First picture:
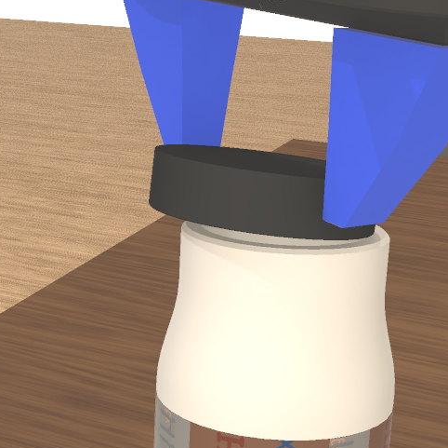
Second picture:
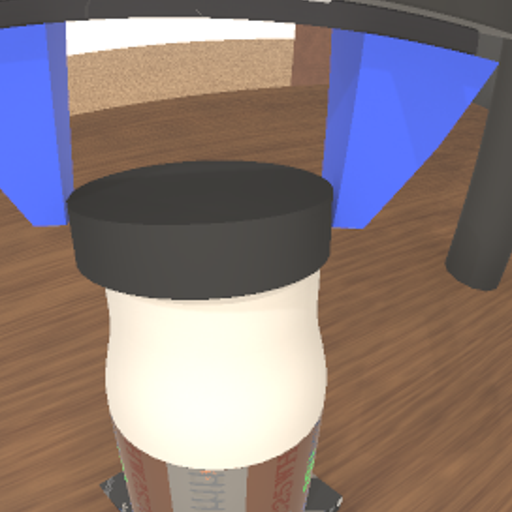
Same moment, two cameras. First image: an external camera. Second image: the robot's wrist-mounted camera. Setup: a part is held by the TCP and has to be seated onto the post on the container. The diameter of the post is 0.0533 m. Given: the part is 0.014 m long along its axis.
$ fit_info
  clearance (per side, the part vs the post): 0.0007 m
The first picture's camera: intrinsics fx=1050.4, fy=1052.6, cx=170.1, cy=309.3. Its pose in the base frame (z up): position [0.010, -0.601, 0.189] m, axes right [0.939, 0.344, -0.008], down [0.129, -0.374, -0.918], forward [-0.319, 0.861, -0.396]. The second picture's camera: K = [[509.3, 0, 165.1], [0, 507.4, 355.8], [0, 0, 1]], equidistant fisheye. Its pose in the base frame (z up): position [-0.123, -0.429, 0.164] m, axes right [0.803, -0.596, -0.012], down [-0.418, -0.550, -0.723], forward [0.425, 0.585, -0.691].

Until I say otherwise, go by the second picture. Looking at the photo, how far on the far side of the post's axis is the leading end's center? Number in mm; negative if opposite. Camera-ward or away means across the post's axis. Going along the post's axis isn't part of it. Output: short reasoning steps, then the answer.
The second picture: leading end at (202, 244), post at (210, 242)
The first picture: leading end at (260, 216), post at (285, 226)
Let g be the gap along the axis, d the offset away from the second picture's camera, and s the offset to the right in the second picture
s ≈ -1.8 mm
In the second picture it looks -0.3 mm out along the axis: 0.91 g + 0.43 d = -0.3
In the first picture it looks -6.3 mm across the axis (right is positive): 0.79 d + 0.61 s = -6.3
Solving: g = 2.8 mm, d = -6.6 mm
Answer: -6.6
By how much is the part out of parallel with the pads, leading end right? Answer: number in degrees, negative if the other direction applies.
4
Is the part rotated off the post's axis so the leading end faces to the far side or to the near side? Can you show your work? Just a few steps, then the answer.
If it were straight, the part would be seen about 65° from end-on
It's seen about 70° from end-on
Its back end leans 70 - 65 = 5° to the far side, so its leading end points to the near side
Answer: Near side
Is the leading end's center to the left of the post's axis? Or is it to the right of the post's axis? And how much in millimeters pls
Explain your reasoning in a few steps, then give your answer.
Leading end at (202, 244), post at (210, 242)
Gap along the axis ≈ 2.7 mm
Pushed straight on, it lands at (203, 255)
Its miss has a component of 7.8 px left
Scale that way ≈ 4.26 px/mm
Offset = 7.8 / 4.26 = 1.8 mm
Answer: Left, 1.8 mm
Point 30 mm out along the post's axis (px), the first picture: (293, 108)
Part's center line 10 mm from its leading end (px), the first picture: (266, 177)
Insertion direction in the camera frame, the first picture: [-0.04, 0.96, 0.28]
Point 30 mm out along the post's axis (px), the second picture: (203, 120)
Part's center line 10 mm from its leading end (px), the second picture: (200, 202)
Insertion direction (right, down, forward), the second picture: [0.09, 0.79, 0.61]
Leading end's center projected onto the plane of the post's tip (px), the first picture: (260, 227)
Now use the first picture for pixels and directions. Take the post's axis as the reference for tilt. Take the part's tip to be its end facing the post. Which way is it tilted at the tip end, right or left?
left
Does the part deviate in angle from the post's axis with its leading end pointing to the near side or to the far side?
Near side
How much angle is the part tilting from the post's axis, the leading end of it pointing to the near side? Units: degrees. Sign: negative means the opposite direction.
3
